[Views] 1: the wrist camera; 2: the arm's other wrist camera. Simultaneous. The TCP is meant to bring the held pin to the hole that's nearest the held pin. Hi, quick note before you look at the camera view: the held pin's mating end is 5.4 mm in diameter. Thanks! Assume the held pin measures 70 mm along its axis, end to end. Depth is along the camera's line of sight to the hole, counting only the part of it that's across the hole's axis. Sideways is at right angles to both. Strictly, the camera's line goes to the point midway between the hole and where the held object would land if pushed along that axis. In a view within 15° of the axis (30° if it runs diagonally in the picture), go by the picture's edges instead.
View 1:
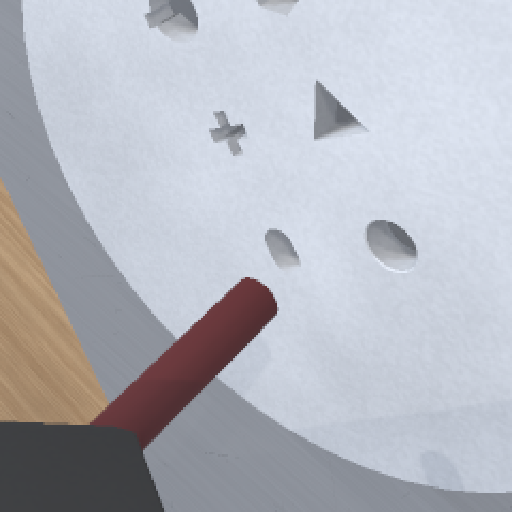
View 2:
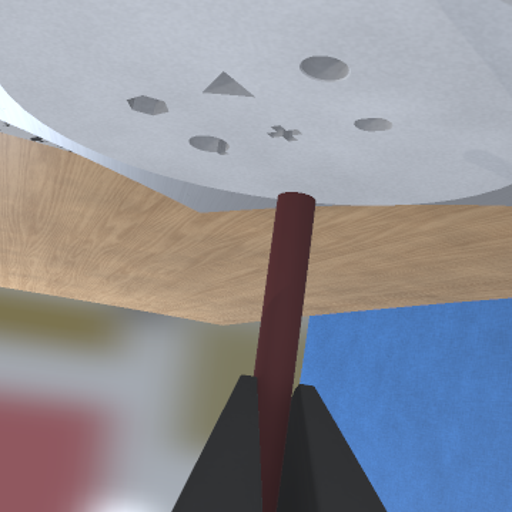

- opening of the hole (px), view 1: (390, 246)
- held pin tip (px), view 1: (257, 298)
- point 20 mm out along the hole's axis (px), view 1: (291, 339)
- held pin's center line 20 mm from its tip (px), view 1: (145, 408)
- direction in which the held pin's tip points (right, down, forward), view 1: [0.67, -0.42, 0.61]
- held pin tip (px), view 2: (296, 199)
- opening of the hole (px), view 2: (325, 69)
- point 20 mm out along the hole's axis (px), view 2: (307, 197)
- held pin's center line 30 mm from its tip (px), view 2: (269, 412)
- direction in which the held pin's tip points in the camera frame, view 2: [0.13, -0.99, 0.04]
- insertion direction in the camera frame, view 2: [0.15, -0.99, 0.00]
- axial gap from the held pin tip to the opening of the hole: 18.5 mm
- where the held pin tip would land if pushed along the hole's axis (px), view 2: (313, 87)
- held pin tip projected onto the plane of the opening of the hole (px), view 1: (349, 217)

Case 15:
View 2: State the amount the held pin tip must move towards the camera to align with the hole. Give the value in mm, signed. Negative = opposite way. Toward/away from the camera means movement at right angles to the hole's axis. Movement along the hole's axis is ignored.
5.7

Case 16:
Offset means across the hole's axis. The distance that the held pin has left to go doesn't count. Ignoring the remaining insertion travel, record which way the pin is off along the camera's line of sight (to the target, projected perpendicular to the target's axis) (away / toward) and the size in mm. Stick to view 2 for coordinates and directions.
Away, 5.7 mm

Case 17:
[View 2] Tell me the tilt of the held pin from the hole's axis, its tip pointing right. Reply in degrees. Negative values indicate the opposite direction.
-1

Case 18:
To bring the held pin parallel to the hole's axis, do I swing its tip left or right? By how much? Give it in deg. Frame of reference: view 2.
right, 1°

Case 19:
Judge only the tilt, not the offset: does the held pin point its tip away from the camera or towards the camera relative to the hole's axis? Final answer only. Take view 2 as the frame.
away

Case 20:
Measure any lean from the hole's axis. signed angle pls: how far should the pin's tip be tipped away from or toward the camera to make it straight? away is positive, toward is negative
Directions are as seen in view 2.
-2°
